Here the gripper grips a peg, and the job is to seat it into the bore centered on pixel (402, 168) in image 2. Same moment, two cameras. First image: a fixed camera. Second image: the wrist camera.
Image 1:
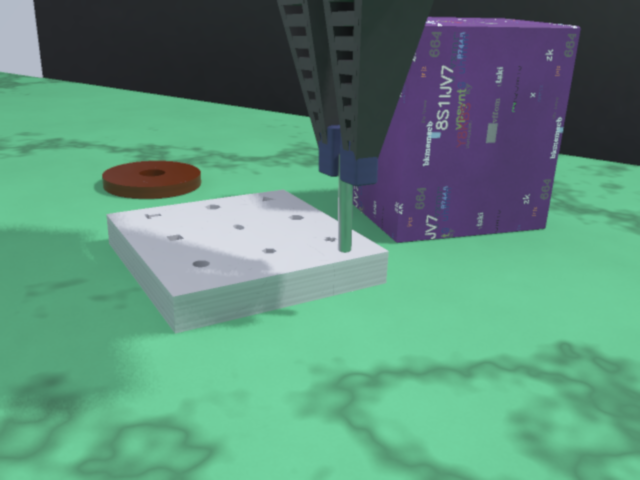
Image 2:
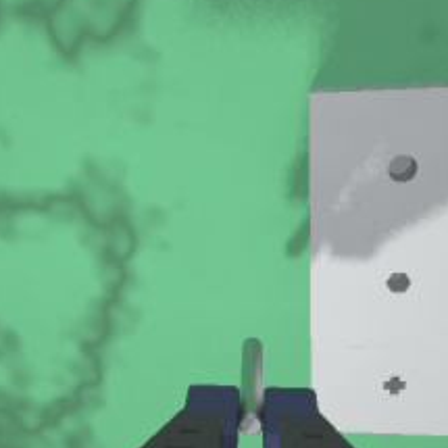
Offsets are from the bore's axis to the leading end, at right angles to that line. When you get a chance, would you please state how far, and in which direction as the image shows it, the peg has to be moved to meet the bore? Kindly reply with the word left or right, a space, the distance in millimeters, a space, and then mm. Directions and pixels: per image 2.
right 31.1 mm

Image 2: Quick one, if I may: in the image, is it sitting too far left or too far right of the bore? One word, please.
left

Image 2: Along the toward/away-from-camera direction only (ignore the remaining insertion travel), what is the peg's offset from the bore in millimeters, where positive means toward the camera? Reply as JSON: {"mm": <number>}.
{"mm": -32.4}

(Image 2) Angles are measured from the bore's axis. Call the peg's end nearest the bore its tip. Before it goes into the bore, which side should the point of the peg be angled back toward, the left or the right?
It should be angled back toward the right.
